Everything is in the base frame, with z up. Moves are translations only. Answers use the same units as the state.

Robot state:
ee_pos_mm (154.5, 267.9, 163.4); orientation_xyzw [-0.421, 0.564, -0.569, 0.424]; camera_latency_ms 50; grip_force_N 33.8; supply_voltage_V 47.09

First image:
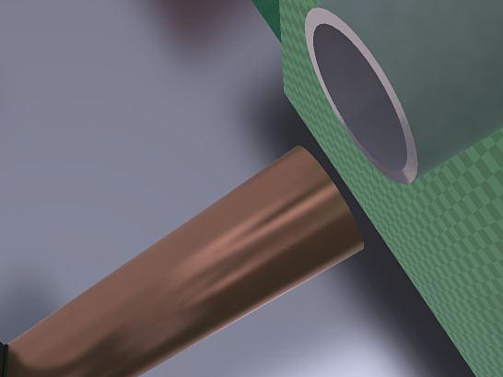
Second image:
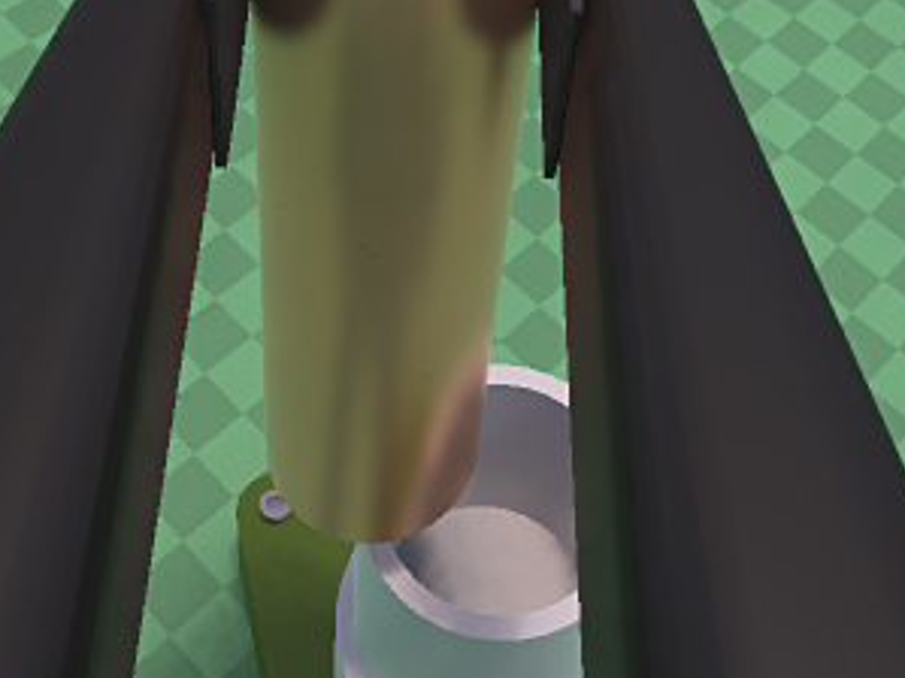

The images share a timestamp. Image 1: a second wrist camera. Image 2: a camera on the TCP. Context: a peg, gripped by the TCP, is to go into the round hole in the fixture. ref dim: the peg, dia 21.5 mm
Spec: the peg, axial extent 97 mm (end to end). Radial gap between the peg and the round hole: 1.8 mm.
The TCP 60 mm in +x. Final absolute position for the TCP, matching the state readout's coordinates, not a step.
(214.5, 267.9, 163.4)
